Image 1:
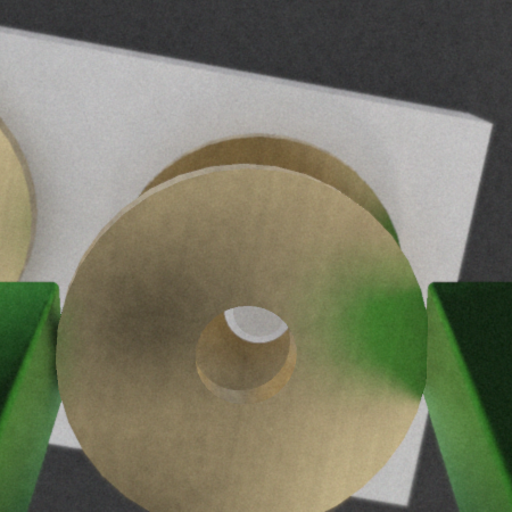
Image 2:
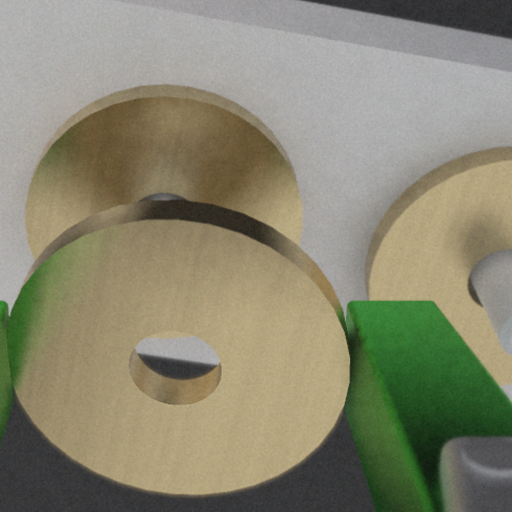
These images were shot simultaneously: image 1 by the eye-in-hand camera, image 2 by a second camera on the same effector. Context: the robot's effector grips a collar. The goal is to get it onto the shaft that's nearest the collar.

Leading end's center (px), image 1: [241, 343]
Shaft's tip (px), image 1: [259, 311]
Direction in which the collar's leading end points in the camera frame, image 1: [-0.11, -0.15, 0.98]
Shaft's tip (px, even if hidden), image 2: [162, 280]
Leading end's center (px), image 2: [179, 344]
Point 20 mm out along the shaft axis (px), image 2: [160, 385]
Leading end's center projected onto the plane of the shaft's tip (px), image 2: [179, 281]
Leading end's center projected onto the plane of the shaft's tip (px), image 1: [241, 310]
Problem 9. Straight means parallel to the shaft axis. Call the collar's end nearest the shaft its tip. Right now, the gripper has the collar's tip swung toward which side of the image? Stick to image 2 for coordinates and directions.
Right
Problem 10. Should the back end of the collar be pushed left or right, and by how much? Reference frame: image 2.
Right, 6°
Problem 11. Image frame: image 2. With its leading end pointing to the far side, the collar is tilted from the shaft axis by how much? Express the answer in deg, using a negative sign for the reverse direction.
-1
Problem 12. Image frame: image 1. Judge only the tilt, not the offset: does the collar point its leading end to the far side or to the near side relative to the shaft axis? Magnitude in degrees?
1° to the far side
